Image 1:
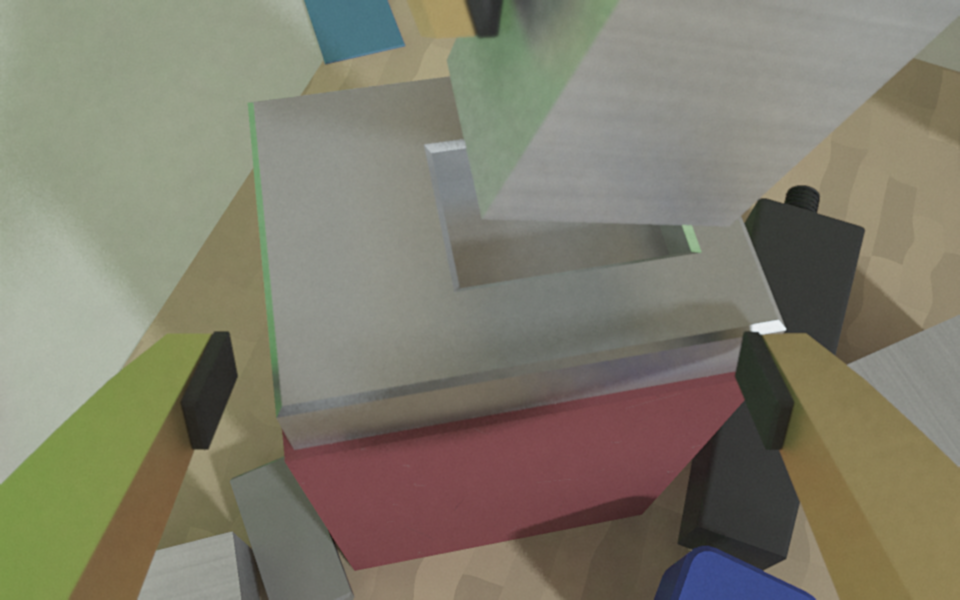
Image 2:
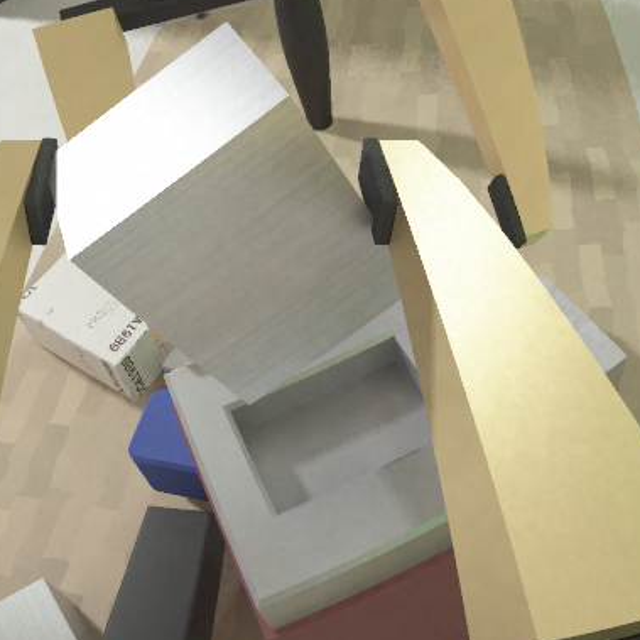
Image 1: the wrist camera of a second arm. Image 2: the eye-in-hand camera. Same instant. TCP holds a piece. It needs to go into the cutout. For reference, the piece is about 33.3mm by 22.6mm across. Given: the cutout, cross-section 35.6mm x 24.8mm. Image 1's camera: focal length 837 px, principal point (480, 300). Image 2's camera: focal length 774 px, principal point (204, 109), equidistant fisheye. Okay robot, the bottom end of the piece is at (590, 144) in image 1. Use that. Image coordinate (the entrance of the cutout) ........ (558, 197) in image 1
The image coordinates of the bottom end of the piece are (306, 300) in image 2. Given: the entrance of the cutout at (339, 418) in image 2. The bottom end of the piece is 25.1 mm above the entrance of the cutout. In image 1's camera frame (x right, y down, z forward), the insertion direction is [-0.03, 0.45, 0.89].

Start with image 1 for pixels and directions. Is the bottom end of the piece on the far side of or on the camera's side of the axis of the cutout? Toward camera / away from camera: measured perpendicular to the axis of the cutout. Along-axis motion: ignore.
Camera's side
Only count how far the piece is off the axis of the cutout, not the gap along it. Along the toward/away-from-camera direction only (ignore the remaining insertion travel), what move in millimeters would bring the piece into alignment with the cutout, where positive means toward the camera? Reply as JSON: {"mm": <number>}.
{"mm": -8.9}
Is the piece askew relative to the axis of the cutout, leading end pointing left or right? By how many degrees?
Left, 17°
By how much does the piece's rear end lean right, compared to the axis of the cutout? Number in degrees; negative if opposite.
17
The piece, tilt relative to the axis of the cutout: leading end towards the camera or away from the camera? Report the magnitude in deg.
Towards, 7°
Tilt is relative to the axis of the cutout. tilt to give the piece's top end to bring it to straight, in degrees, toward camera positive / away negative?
+7°
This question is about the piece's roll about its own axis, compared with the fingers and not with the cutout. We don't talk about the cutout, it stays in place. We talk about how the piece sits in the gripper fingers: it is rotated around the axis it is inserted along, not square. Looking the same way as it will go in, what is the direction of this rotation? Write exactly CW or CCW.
CCW
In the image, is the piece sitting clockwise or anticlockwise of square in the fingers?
anticlockwise
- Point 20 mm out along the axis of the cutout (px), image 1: (575, 112)
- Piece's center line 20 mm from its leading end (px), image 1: (677, 24)
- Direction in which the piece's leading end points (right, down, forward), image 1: [-0.34, 0.46, 0.82]
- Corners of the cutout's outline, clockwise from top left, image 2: (228, 408), (393, 333), (456, 425), (276, 512)
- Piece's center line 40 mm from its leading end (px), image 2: (176, 158)
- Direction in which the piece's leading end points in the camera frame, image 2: [0.52, 0.64, 0.56]
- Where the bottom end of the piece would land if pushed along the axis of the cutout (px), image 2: (325, 380)
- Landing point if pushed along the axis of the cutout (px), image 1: (565, 249)
